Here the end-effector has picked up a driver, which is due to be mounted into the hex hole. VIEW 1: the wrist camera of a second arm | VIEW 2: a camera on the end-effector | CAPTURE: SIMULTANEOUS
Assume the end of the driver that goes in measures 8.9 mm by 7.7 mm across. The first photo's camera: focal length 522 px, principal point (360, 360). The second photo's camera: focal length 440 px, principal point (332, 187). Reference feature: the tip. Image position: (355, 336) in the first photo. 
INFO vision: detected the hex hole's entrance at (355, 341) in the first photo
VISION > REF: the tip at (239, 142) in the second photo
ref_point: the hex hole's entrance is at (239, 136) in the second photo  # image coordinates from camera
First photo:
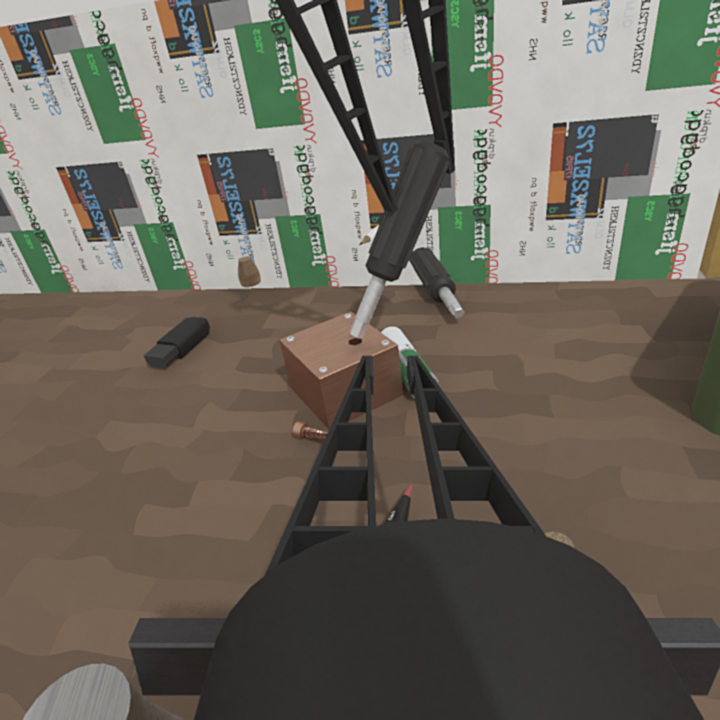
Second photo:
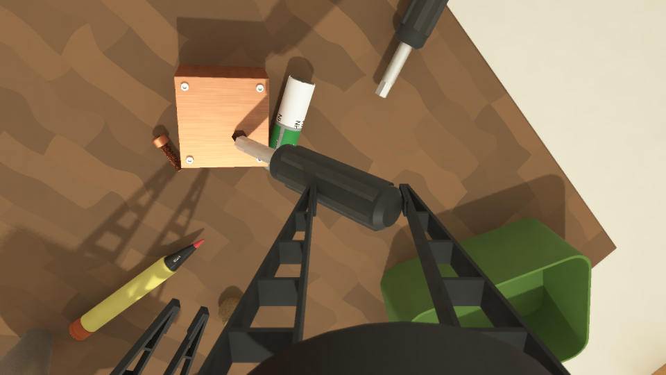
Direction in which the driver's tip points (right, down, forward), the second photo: [-0.73, -0.33, 0.60]

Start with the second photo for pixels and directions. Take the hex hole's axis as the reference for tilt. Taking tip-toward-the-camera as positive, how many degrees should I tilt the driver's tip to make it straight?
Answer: -4 degrees

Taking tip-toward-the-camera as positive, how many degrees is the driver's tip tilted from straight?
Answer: 4 degrees
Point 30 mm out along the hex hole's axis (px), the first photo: (348, 297)

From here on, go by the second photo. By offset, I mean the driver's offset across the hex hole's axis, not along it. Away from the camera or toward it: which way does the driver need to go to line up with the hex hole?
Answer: toward

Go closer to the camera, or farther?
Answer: Closer.
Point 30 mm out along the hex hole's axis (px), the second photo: (241, 154)
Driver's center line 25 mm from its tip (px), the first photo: (371, 297)

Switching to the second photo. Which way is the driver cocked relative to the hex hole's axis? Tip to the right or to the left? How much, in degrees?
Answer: 34° left
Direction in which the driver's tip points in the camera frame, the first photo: [-0.37, 0.89, 0.25]
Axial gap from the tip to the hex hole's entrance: 4.8 mm
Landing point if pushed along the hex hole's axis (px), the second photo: (239, 139)
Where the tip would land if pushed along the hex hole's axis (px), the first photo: (356, 342)

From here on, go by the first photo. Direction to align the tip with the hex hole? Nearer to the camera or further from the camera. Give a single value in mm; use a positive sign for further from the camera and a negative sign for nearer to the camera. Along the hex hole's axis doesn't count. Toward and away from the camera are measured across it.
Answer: 1.7
